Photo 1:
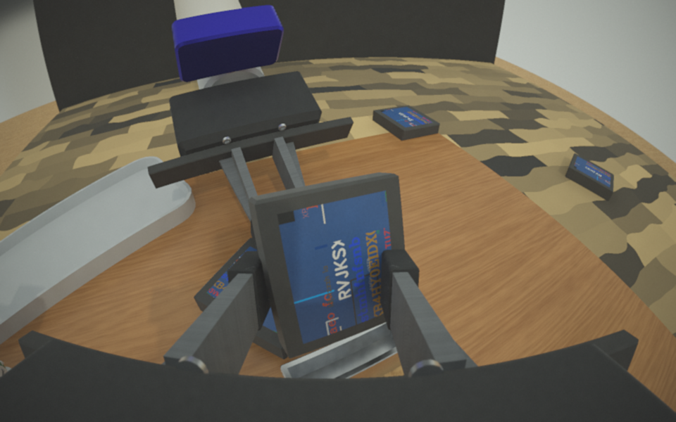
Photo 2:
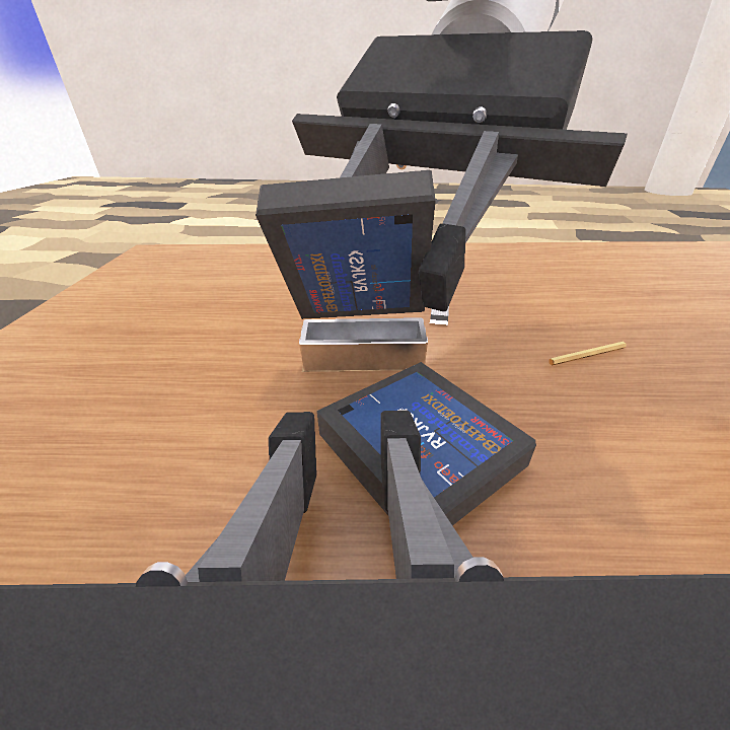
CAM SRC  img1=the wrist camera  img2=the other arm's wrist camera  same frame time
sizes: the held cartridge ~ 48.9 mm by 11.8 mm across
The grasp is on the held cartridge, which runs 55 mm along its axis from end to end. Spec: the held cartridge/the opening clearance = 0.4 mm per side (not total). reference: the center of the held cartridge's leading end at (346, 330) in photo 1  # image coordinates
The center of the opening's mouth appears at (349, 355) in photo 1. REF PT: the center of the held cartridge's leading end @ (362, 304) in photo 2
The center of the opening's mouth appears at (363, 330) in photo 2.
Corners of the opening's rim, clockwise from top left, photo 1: (287, 368), (391, 320), (408, 339), (300, 393)
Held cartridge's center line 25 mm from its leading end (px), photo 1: (337, 270)
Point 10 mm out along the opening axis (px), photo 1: (349, 342)
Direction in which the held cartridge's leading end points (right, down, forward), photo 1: [0.13, 0.97, 0.21]
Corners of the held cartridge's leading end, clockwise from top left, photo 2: (306, 298), (419, 291), (421, 311), (305, 318)
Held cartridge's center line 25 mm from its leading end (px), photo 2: (355, 263)
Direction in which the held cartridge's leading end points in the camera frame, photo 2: [0.09, 0.43, 0.90]
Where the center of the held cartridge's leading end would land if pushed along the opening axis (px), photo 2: (362, 333)
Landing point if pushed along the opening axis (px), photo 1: (347, 350)

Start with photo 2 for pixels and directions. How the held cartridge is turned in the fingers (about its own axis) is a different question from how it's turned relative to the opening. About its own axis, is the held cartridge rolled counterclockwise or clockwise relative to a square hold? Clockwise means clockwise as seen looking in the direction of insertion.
Counterclockwise

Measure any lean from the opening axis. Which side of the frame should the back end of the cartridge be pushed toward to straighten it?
Right

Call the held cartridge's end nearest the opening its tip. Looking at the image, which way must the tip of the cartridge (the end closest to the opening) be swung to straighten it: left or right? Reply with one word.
left

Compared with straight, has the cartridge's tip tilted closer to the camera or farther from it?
Farther from the camera.

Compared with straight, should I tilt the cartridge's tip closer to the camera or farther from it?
Closer to the camera.

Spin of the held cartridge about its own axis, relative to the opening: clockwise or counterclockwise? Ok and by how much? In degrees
1° clockwise

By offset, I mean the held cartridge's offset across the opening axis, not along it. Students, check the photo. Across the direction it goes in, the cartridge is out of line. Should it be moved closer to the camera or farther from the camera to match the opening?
Farther

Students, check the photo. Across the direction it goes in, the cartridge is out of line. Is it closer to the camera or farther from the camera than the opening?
Closer
